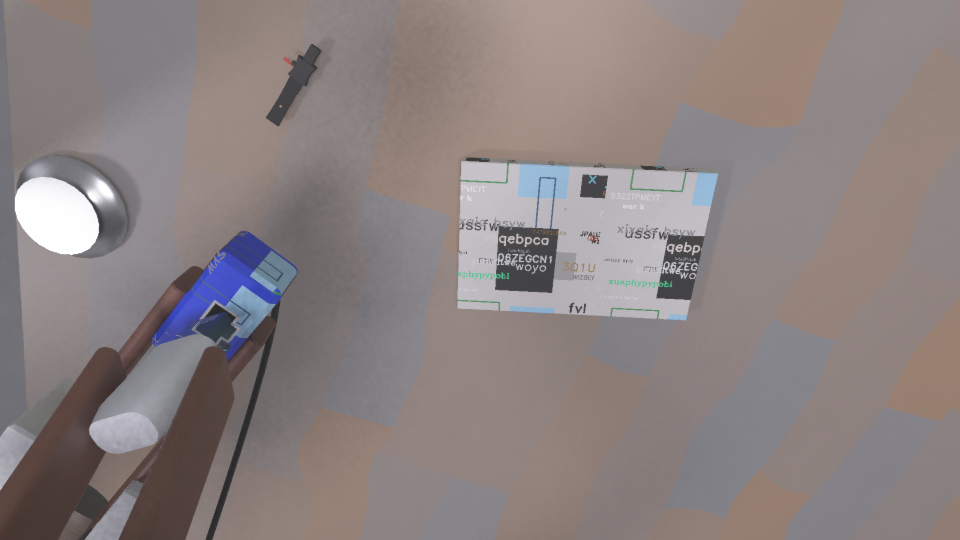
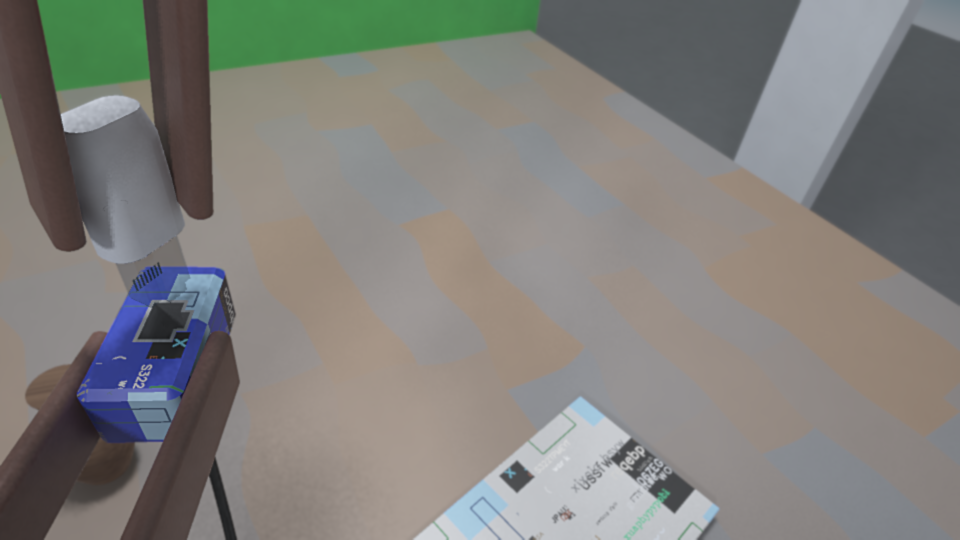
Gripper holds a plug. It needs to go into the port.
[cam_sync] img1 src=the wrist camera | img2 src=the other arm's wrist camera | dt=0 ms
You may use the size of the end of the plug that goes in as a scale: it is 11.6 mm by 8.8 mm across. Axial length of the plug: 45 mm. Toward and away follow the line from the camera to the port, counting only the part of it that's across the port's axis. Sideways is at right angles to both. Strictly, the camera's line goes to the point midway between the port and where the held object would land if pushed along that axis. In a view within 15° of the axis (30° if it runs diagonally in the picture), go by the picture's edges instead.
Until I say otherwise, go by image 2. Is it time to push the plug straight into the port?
Not yet. Roll the plug 30° counterclockwise, as seen from its back end. Shift the plug 0.22 cm left and 0.35 cm closer to the camera. Then guide it straight in.
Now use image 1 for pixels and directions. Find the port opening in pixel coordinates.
[215, 323]
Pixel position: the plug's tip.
[214, 326]
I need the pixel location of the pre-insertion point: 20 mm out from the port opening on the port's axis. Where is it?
[182, 362]
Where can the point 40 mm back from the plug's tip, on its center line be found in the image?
[135, 419]
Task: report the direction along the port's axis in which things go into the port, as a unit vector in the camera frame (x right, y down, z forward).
[0.03, -0.43, 0.90]
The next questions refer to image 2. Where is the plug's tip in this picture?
[161, 288]
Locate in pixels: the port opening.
[161, 320]
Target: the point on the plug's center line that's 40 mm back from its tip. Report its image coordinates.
[105, 135]
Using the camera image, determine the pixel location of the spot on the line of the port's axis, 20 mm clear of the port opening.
[136, 255]
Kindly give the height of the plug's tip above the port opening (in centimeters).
0.65 cm
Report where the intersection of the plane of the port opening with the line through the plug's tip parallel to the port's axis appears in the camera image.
[168, 307]
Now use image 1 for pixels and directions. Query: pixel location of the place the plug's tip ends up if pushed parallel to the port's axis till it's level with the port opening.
[223, 314]
